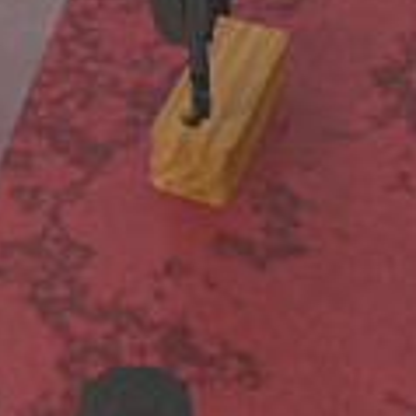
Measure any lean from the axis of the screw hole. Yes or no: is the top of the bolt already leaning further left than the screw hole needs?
yes
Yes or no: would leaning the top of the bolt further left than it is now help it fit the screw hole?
no
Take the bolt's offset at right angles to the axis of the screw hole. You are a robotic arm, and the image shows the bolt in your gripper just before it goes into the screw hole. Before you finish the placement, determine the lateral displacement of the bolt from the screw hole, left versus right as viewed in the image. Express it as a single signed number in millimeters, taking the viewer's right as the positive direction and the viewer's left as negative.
+2.3 mm
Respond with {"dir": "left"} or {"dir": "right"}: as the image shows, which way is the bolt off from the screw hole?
{"dir": "right"}
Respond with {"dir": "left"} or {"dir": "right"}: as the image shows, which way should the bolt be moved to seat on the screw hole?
{"dir": "left"}
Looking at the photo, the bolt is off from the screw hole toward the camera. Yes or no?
Yes
